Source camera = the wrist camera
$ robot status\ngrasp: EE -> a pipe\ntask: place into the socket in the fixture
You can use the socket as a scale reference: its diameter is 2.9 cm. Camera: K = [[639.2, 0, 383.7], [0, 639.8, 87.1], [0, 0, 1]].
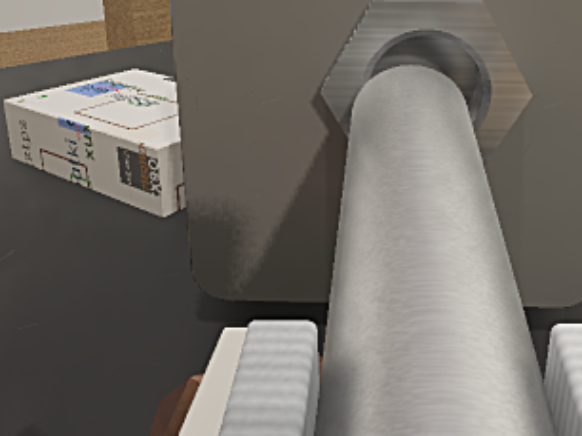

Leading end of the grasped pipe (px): [409, 119]
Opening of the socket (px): [425, 93]
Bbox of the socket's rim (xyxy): [368, 37, 483, 148]
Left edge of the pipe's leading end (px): [352, 124]
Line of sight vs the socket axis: 16.7 degrees
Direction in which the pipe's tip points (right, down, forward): [0.00, -0.39, 0.92]
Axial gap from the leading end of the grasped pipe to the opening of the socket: 3.3 mm
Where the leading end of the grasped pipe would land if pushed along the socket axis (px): [409, 115]

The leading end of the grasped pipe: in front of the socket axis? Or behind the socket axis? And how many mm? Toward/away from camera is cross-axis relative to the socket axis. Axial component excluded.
Behind, 5.3 mm

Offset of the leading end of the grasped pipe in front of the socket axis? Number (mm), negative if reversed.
-5.3

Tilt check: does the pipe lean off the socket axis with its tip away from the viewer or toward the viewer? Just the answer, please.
Toward

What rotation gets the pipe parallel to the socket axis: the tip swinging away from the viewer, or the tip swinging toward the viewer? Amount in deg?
Away, 7.1 degrees
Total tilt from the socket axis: 7.1 degrees
